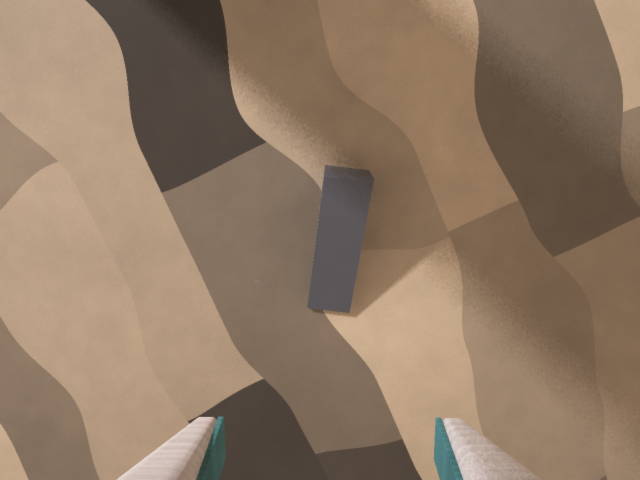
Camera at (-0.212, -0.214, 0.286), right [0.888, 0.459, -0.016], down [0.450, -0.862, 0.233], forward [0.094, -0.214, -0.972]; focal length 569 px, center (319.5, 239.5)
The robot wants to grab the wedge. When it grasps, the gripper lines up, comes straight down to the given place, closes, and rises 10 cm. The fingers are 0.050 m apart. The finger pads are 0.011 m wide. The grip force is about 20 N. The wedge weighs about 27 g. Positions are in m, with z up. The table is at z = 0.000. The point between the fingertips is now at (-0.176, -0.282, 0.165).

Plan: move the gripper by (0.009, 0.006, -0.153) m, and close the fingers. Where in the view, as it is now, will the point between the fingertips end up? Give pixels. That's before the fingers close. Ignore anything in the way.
(351, 260)

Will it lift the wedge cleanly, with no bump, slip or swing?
Yes.
